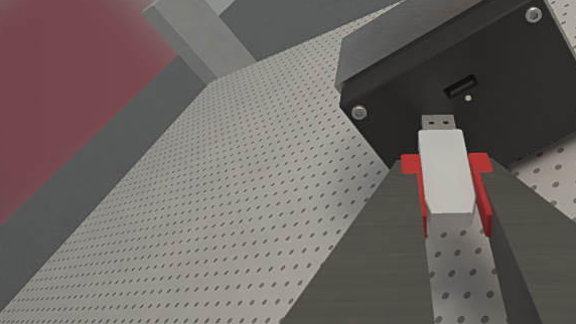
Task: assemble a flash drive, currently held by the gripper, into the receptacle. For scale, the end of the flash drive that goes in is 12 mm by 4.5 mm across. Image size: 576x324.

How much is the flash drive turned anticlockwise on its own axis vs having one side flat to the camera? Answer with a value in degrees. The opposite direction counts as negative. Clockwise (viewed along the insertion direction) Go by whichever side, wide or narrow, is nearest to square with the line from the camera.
-8
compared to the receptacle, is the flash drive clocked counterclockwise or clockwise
clockwise
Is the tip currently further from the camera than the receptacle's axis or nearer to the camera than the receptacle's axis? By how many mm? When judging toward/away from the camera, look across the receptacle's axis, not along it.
further, 12 mm
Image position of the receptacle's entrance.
[461, 86]
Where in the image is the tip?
[437, 119]
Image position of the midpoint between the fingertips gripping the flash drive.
[444, 163]
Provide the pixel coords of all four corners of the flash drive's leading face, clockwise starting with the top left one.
[421, 114], [453, 114], [453, 124], [421, 124]
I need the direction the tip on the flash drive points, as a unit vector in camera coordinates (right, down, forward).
[-0.01, -0.48, 0.88]
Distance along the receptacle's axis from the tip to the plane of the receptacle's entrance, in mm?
0 mm
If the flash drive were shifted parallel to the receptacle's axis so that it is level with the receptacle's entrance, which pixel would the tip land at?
[437, 119]
